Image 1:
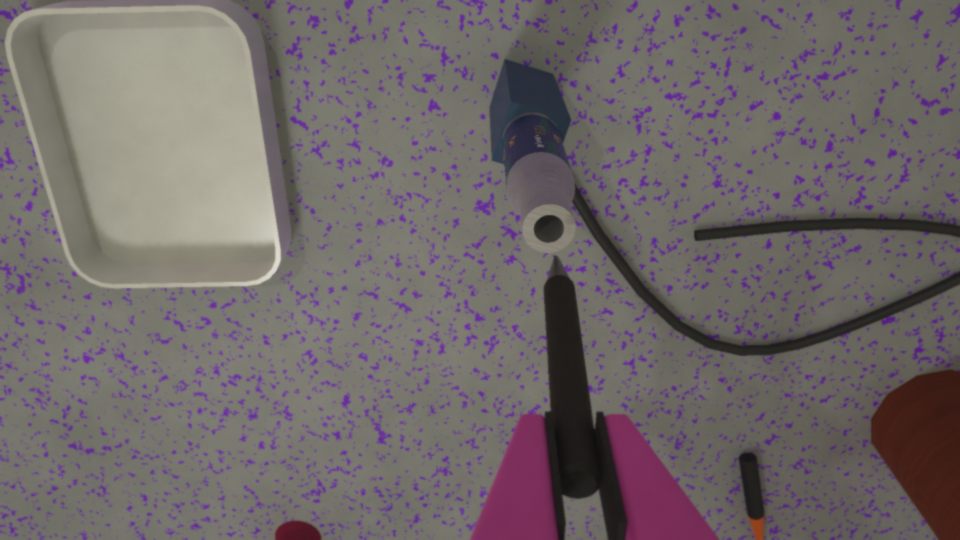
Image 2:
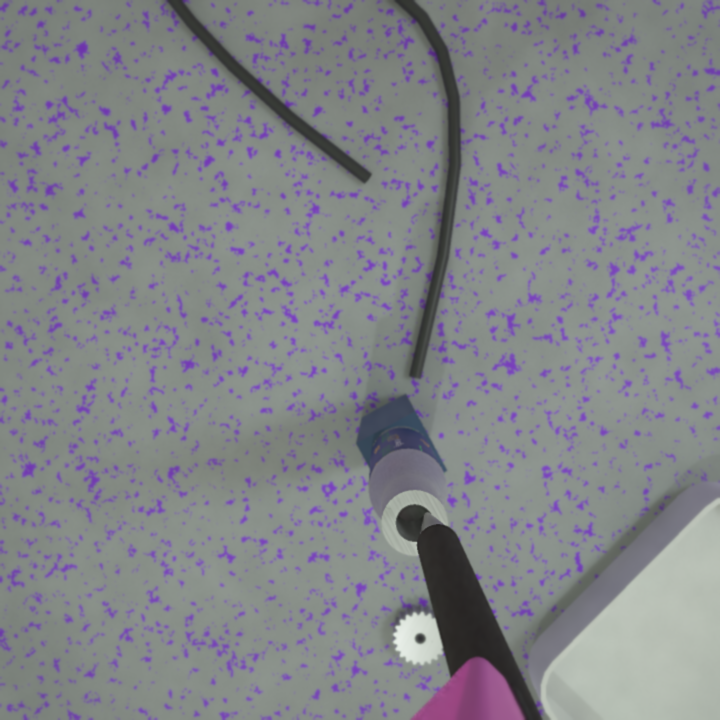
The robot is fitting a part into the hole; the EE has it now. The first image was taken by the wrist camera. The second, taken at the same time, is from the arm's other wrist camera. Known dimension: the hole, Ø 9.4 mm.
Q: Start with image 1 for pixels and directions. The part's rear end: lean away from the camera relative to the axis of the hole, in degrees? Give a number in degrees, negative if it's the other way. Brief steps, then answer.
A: Tip at [556, 257]
50 mm back along its center line: [564, 348]
If it were straight, that would be at [574, 348]
The difference has a component of 2.0 px nearer to the camera
At about 3.52 px/mm, that's 2.0 / 3.52 = 0.6 mm
Its rear end leans asin(0.6 / 50) = 1° that way, so its tip points further from the camera
So: -1
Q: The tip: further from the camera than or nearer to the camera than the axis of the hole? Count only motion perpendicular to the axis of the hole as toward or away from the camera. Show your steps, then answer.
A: Image 1: tip at [556, 257], hole at [548, 228]
Image 2: tip at [427, 515], hole at [414, 523]
Let g be the gap along the axis, d the offset away from image 1's camera, and s the offset to the right in image 1
s ≈ 0.4 mm
In image 1 it looks 8.9 mm out along the axis: 0.41 g + 0.91 d = 8.9
In image 2 it looks -1.1 mm out along the axis: 0.27 g - 0.7 d - 0.66 s = -1.1
Solving: g = 10.3 mm, d = 5.2 mm
So: Further
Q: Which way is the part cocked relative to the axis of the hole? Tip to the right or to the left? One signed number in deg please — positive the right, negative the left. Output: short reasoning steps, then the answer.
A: Tip at [556, 257]
50 mm back along its center line: [564, 348]
If it were straight, that would be at [574, 348]
The difference has a component of 9.6 px to the left
At about 4.19 px/mm, that's 9.6 / 4.19 = 2.3 mm
Its rear end leans asin(2.3 / 50) = 3° that way, so its tip points to the right
So: 3
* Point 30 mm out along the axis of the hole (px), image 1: [557, 273]
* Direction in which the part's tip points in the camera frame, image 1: [0.05, -0.45, 0.89]
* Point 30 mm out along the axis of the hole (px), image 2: [422, 564]
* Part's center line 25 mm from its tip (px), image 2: [441, 554]
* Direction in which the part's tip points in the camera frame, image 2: [0.00, -0.06, 1.00]
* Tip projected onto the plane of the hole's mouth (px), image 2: [424, 504]
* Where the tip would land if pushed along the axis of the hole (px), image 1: [553, 243]
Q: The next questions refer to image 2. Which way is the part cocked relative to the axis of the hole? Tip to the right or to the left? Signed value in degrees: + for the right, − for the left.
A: -1
